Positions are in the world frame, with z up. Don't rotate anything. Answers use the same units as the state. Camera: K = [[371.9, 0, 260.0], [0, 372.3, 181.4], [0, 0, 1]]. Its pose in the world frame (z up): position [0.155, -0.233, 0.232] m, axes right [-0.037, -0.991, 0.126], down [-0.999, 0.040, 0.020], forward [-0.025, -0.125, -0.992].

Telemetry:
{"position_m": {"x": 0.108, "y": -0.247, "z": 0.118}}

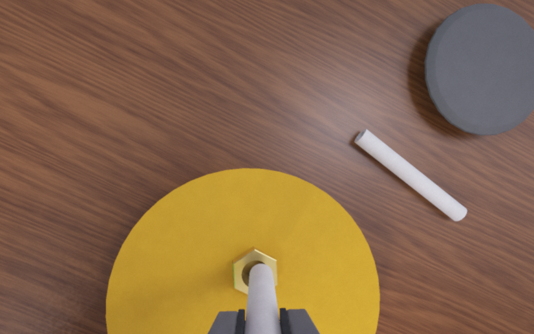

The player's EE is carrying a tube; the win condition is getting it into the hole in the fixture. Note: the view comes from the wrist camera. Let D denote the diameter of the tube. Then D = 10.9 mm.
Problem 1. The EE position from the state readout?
{"x": 0.108, "y": -0.247, "z": 0.118}

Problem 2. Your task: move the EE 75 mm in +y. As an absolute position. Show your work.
Now at {"x": 0.108, "y": -0.247, "z": 0.118}
Move by {"x": 0.000, "y": 0.075, "z": 0.000}
x: 0.108 + 0.000 = 0.108
y: -0.247 + 0.075 = -0.172
z: 0.118 + 0.000 = 0.118
Answer: {"x": 0.108, "y": -0.172, "z": 0.118}

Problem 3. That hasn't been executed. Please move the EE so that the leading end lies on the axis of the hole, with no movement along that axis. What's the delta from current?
{"x": -0.003, "y": 0.001, "z": 0.000}
